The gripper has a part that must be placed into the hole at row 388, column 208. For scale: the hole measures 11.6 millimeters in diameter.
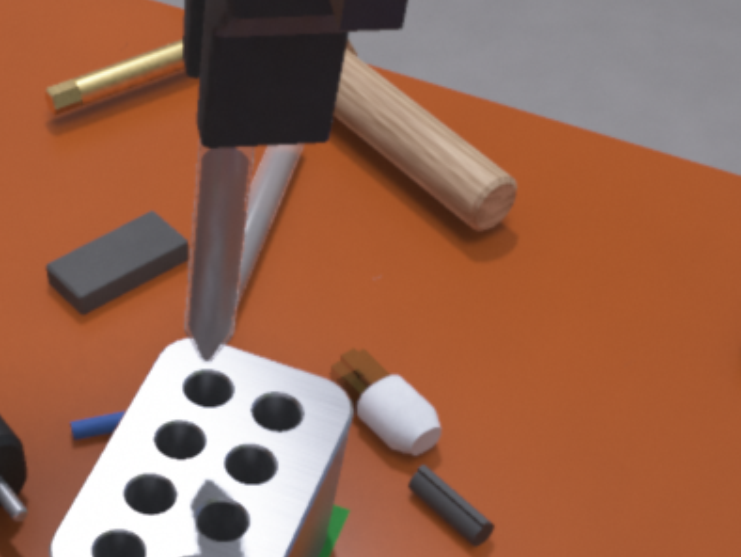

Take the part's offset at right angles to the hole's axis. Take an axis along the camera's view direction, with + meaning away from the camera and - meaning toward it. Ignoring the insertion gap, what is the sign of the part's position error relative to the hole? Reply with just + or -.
-

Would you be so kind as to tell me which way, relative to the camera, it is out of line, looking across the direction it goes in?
Toward the camera

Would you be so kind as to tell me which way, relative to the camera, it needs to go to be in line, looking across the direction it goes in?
Away from the camera

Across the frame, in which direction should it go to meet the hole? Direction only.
right

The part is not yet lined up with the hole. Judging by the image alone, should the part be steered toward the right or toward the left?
Toward the right
